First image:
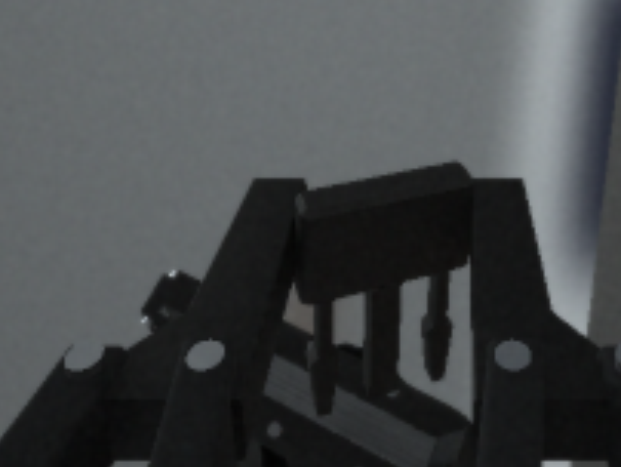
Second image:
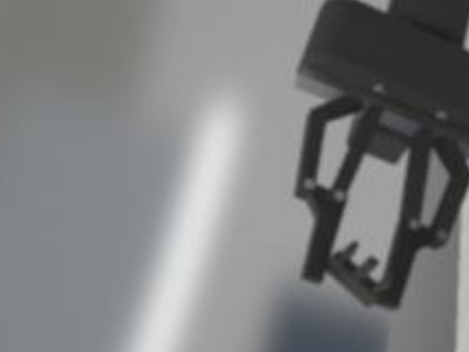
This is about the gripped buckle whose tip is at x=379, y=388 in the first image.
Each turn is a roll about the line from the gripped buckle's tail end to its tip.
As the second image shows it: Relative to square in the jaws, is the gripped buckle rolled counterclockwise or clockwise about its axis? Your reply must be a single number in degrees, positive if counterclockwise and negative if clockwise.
-23
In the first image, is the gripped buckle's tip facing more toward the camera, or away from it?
away
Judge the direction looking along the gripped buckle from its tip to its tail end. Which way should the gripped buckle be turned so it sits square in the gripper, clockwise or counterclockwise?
counterclockwise
